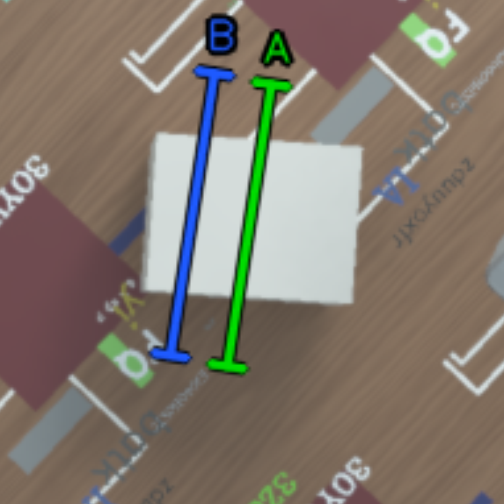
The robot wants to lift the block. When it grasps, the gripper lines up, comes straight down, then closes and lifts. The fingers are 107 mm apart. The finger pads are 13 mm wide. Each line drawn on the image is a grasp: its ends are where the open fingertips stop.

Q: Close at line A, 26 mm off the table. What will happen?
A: It's held firmly, and lifts cleanly.
